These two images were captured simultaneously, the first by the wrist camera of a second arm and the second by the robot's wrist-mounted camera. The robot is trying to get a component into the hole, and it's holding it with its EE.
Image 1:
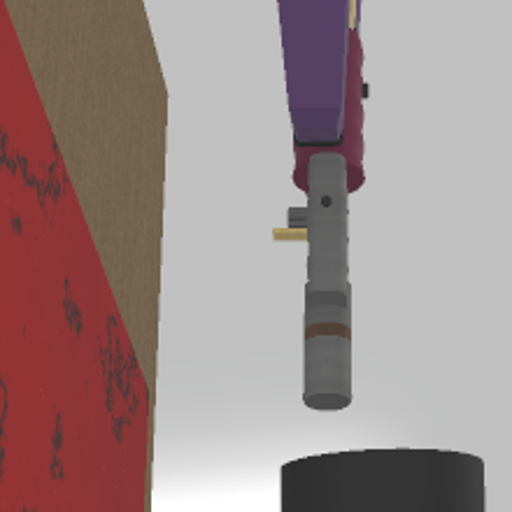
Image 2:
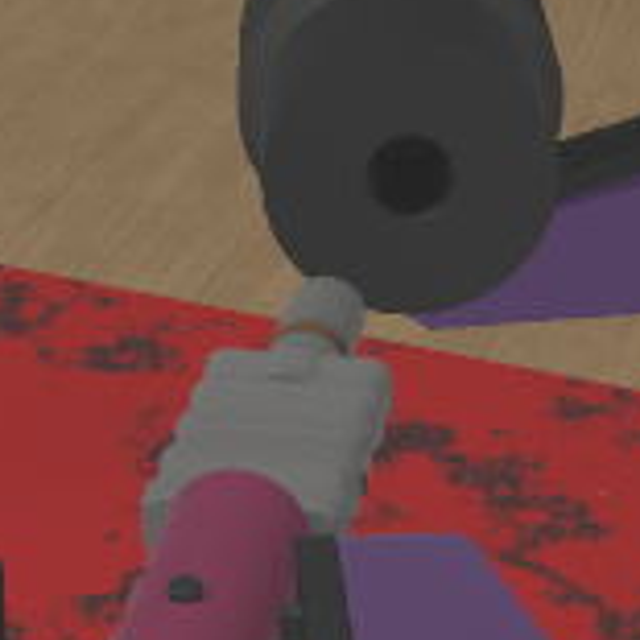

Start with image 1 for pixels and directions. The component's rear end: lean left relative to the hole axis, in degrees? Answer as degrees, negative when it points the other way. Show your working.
Tip at (327, 402)
20 mm back along its center line: (328, 210)
If it were straight, that would be at (324, 192)
The difference has a component of 3.0 px right
At about 10.57 px/mm, that's 3.0 / 10.57 = 0.3 mm
Its rear end leans asin(0.3 / 20) = 1° that way, so its tip points left
Answer: -1

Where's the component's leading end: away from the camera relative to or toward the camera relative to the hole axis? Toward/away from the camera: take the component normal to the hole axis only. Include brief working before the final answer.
Image 1: tip at (327, 402), hole at (382, 466)
Image 2: tip at (327, 310), hole at (410, 178)
Let g be the gap along the axis, d the offset away from image 1's camera, and s the offset to the right in image 1
s ≈ -4.7 mm
In image 1 it looks 5.9 mm out along the axis: 0.99 g - 0.16 d = 5.9
In image 2 it looks -5.5 mm across the axis (right is positive): -1.0 d + 0.09 s = -5.5
Solving: g = 6.8 mm, d = 5.1 mm
Answer: Away

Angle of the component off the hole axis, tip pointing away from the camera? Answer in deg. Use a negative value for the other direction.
-11
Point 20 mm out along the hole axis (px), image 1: (376, 243)
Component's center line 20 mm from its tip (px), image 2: (254, 497)
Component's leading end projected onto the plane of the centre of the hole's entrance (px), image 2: (325, 256)
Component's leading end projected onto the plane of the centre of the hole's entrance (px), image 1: (328, 477)
